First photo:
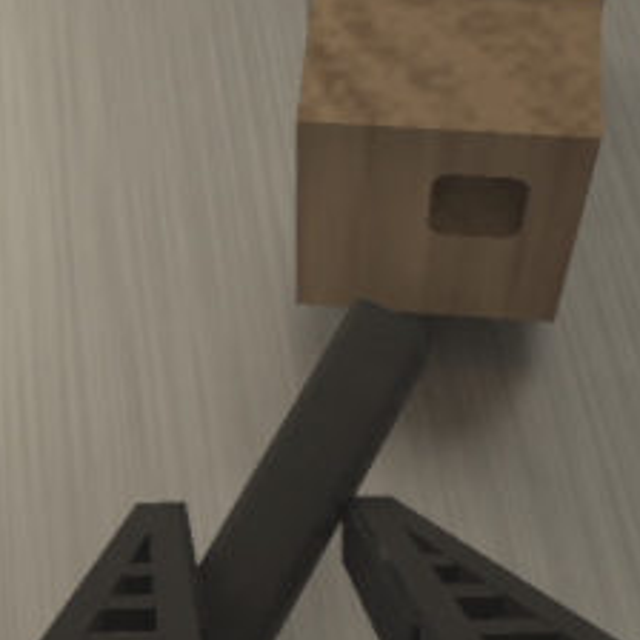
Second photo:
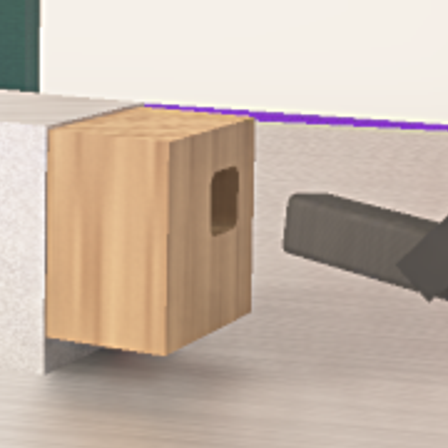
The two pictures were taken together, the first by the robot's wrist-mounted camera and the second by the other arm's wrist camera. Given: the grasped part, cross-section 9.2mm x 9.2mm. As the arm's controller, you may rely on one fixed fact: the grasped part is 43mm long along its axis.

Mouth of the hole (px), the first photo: (477, 207)
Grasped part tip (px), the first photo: (390, 334)
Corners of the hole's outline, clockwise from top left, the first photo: (433, 173), (532, 179), (519, 239), (425, 233)
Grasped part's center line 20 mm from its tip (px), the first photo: (303, 487)
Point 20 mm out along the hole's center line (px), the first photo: (470, 358)
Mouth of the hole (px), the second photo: (224, 200)
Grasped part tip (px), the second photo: (306, 222)
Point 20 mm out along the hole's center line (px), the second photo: (341, 214)
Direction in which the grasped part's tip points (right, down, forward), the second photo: [-0.63, -0.13, 0.76]
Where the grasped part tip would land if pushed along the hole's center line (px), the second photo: (201, 210)
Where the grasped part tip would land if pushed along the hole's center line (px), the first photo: (400, 203)
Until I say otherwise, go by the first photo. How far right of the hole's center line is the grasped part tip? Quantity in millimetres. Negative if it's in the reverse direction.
-8
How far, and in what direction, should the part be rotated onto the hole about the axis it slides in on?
5 degrees counterclockwise
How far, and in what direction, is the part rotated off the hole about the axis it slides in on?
5 degrees clockwise
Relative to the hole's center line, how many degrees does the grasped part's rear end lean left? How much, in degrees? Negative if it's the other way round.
22
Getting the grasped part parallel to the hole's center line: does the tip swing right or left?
Left
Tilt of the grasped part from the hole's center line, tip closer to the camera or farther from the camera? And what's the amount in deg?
1° closer
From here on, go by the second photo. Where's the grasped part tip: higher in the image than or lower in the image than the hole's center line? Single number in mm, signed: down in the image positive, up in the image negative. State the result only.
2
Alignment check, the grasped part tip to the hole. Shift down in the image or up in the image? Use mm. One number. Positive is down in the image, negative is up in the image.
-2
